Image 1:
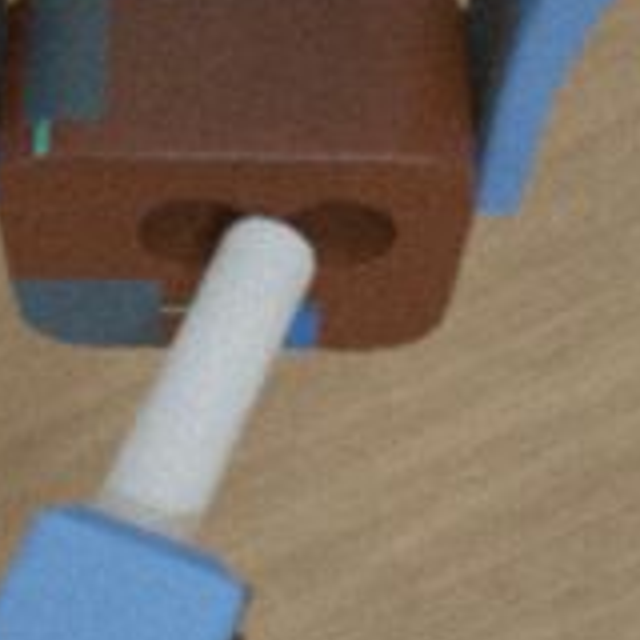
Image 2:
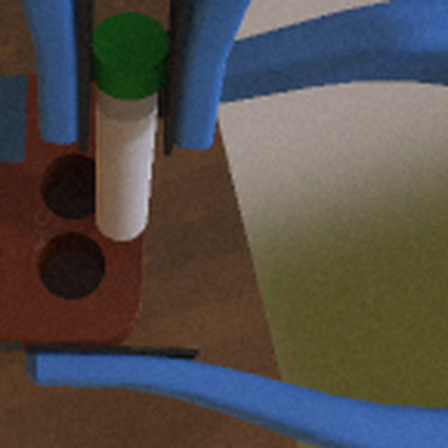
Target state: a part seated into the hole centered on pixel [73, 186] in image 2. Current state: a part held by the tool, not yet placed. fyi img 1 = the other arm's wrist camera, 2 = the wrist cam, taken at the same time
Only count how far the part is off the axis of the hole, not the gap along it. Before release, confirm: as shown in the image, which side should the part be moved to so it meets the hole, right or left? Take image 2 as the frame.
Left

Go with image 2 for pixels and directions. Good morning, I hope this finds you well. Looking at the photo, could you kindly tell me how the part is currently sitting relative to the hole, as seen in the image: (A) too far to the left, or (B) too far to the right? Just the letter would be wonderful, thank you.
B

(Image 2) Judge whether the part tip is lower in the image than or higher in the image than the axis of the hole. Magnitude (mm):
lower, 7 mm

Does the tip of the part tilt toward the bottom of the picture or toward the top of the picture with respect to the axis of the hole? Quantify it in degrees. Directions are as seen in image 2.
down, 21.8 degrees
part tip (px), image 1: [273, 246]
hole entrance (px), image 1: [197, 233]
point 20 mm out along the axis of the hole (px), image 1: [192, 421]
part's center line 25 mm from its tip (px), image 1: [160, 484]
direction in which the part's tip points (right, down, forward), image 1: [0.39, -0.84, 0.38]
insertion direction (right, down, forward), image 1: [0.02, -0.91, 0.42]
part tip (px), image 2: [120, 221]
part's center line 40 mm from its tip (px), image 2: [129, 50]
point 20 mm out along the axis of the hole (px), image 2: [72, 156]
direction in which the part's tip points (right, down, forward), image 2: [-0.03, 0.44, 0.90]
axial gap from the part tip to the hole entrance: 7 mm
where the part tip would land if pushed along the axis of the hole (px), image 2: [119, 229]
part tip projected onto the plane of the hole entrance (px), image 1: [273, 185]

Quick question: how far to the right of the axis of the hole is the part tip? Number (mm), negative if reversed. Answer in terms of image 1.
+7
